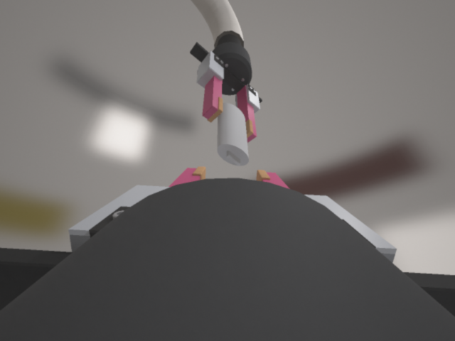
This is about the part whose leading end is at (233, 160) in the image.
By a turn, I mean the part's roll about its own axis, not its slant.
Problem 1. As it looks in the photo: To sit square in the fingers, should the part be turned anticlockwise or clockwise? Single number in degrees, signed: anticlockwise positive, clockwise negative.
10

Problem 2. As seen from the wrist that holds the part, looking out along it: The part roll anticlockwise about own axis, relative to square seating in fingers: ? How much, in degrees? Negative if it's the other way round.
10
